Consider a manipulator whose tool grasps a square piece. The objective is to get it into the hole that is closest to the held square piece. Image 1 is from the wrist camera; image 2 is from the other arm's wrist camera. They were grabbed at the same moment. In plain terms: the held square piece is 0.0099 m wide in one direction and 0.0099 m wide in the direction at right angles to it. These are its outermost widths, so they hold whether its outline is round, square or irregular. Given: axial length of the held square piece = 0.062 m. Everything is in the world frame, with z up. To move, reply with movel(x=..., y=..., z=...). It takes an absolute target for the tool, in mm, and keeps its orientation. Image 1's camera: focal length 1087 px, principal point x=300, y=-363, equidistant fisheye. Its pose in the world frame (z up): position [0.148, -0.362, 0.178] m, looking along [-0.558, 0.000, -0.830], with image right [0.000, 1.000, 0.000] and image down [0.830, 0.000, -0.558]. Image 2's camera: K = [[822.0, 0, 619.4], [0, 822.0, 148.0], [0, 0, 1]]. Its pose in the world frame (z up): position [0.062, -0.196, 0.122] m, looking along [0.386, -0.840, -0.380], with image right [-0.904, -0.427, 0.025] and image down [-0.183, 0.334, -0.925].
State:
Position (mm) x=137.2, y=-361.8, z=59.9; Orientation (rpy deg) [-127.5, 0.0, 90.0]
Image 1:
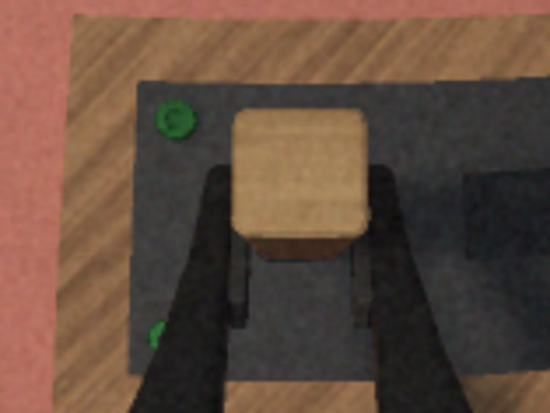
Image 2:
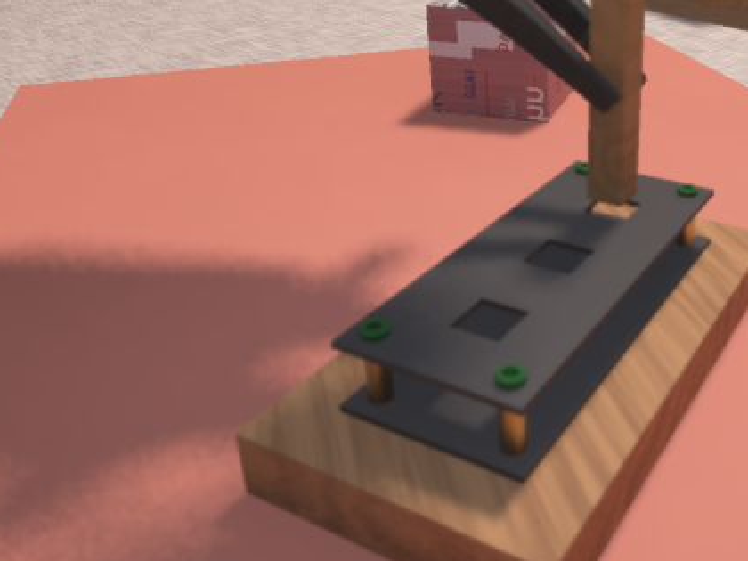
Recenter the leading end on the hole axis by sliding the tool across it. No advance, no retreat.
movel(x=136.9, y=-361.8, z=59.9)
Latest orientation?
[-127.5, 0.0, 90.0]
